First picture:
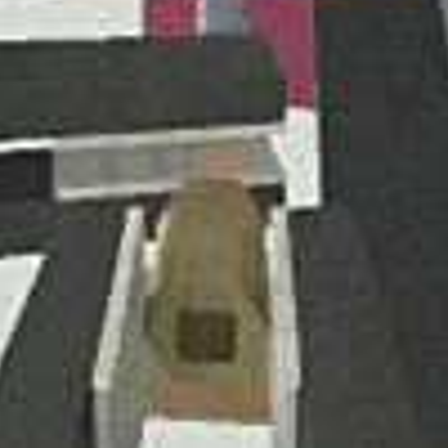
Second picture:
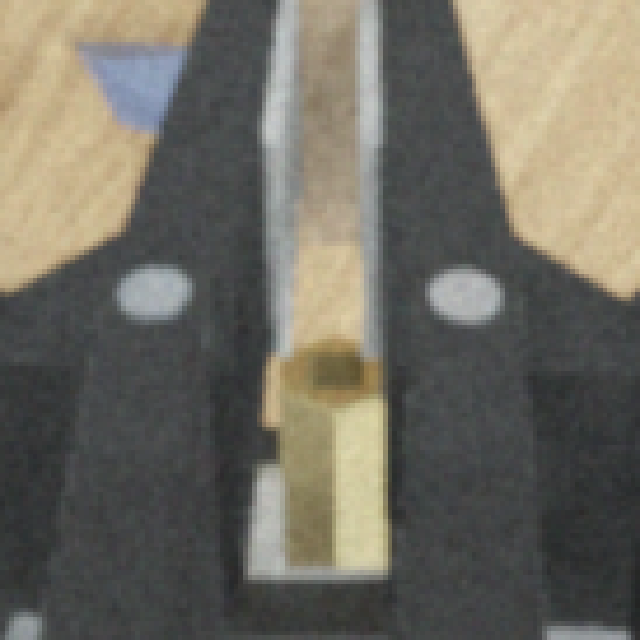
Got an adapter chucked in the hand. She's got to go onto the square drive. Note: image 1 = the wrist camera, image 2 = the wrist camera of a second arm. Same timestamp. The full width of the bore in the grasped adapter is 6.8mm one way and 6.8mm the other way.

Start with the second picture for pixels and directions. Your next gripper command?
It's lined up and straight, so slide it straight on.
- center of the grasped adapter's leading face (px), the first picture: [212, 221]
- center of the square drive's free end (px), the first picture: [214, 169]
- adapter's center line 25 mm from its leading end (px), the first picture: [207, 315]
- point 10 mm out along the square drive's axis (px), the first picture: [213, 197]
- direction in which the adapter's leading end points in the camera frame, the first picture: [0.06, -0.41, 0.91]
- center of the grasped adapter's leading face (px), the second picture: [335, 370]
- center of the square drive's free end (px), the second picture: [333, 230]
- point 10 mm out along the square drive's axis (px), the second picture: [334, 308]
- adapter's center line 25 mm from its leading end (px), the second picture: [338, 548]
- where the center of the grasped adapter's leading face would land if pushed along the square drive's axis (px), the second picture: [333, 230]
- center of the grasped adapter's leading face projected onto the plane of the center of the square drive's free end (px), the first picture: [214, 169]
